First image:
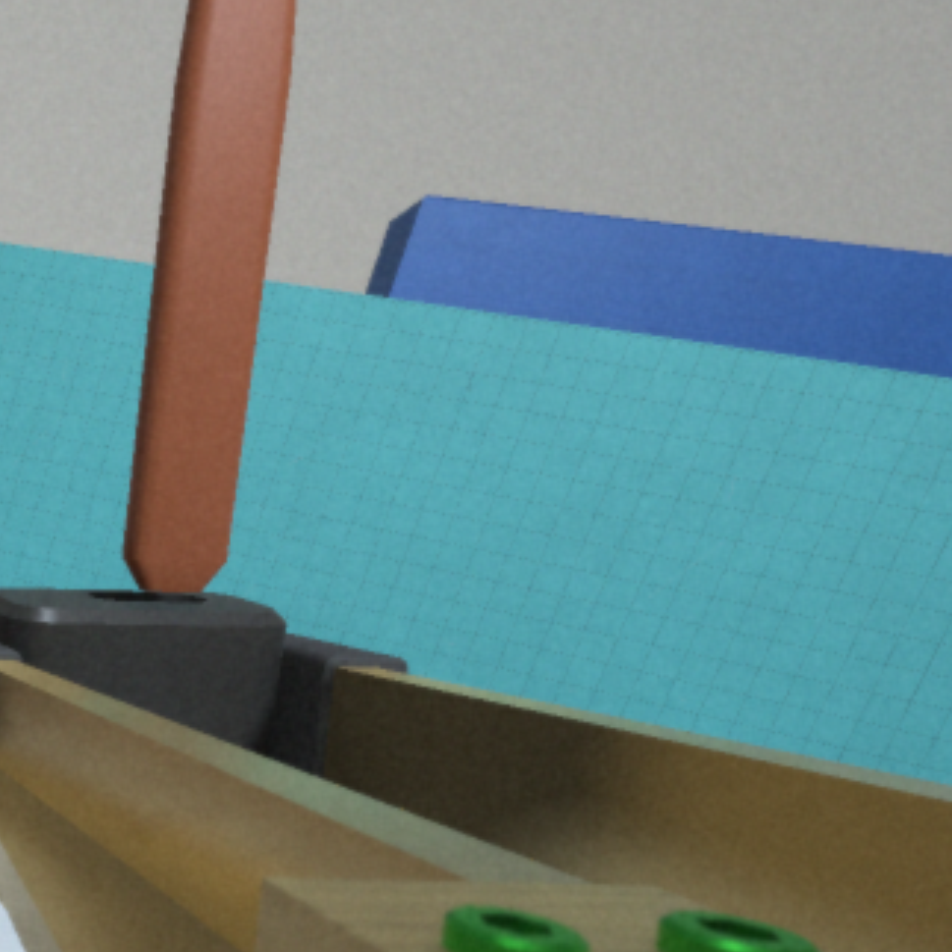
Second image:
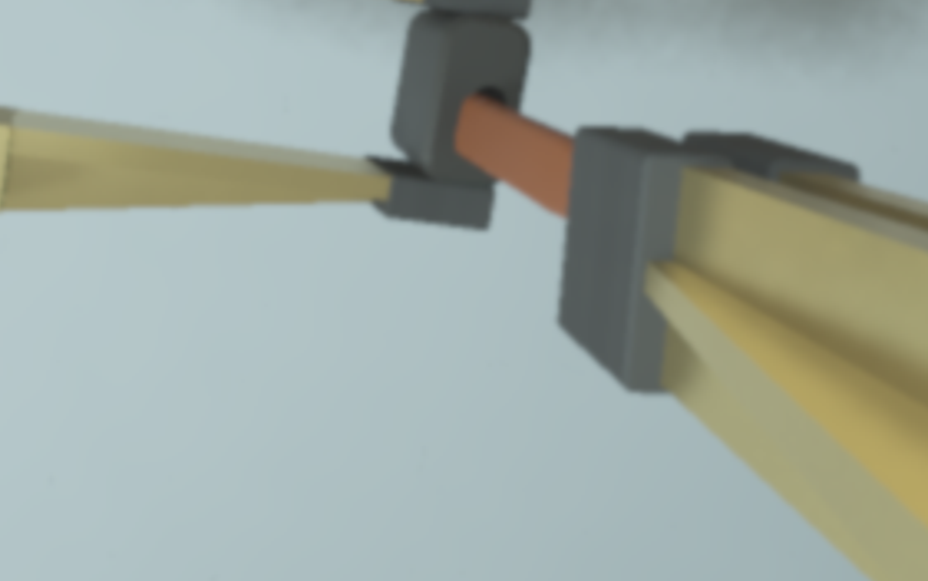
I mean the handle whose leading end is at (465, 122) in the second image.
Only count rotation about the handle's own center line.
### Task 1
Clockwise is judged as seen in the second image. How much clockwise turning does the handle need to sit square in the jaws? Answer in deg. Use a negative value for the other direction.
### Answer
-8
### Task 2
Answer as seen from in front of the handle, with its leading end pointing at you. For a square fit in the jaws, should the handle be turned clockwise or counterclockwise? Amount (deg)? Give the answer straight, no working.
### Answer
clockwise, 8°
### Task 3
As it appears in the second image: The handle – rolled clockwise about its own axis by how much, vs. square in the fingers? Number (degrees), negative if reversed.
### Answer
8
